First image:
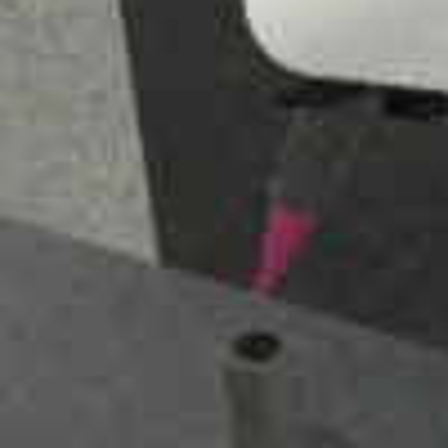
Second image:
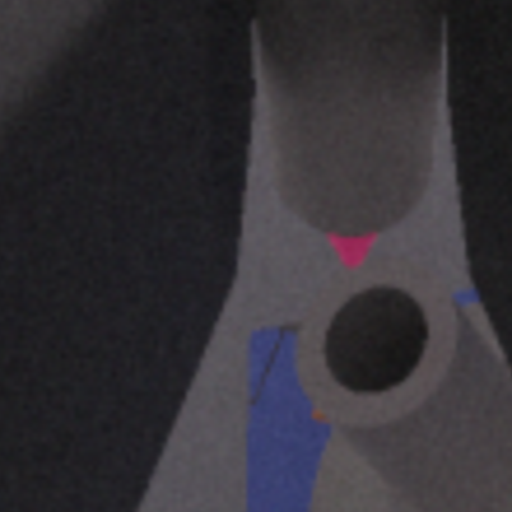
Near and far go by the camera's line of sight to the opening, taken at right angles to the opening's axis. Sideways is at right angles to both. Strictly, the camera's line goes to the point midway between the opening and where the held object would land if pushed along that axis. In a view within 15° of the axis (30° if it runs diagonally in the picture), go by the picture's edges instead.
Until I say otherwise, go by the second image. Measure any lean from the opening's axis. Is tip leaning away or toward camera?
away

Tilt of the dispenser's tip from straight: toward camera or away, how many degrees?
Away, 22°

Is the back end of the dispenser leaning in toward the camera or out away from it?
toward

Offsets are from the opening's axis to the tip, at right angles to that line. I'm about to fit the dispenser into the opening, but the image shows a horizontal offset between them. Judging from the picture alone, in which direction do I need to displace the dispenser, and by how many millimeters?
Left, 3 mm.

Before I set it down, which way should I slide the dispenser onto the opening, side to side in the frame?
Left

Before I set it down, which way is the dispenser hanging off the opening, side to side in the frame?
Right

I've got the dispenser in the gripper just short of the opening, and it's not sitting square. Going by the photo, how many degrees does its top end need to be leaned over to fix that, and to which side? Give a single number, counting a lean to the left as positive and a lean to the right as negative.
10°
